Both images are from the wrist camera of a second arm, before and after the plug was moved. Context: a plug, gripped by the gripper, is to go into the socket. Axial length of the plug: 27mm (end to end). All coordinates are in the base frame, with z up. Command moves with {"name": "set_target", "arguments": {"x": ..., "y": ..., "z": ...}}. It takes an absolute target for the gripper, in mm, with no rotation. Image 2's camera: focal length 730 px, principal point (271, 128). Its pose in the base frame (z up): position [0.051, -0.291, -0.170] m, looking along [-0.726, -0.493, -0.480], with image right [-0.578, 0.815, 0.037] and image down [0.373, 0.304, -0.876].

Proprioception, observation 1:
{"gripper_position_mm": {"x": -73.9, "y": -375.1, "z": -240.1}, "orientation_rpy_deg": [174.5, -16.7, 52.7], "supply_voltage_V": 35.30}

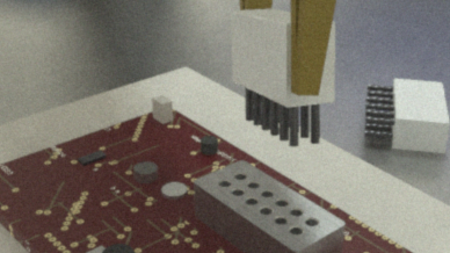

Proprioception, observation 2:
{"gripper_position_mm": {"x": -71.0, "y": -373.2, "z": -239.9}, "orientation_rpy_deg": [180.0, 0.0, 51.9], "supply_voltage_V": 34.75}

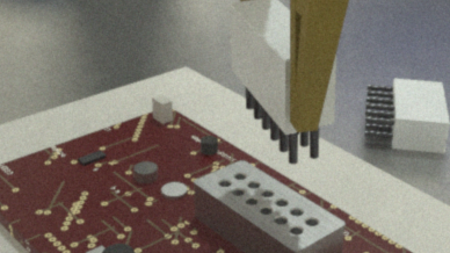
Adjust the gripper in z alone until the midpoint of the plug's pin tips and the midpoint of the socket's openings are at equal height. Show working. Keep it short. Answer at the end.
Now at {"x": -71.0, "y": -373.2, "z": -239.9}
Move by {"x": 0.0, "y": 0.0, "z": -18.4}
x: -71.0 + 0.0 = -71.0
y: -373.2 + 0.0 = -373.2
z: -239.9 - 18.4 = -258.3
So: {"name": "set_target", "arguments": {"x": -71.0, "y": -373.2, "z": -258.3}}

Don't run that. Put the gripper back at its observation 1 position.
{"name": "set_target", "arguments": {"x": -73.9, "y": -375.1, "z": -240.1}}

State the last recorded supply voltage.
34.75 V
